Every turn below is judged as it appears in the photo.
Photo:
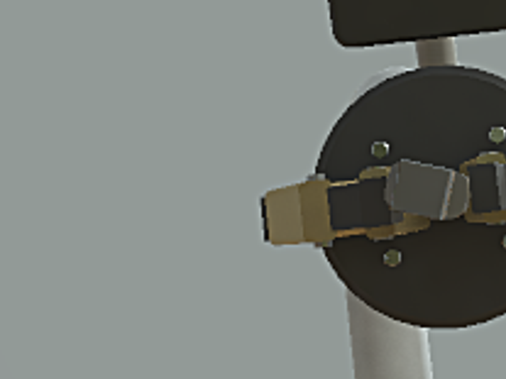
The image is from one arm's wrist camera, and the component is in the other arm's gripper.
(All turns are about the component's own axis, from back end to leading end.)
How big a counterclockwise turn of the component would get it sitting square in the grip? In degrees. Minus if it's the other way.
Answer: +19
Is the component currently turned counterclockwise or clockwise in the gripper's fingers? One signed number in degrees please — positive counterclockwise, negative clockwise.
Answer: -19
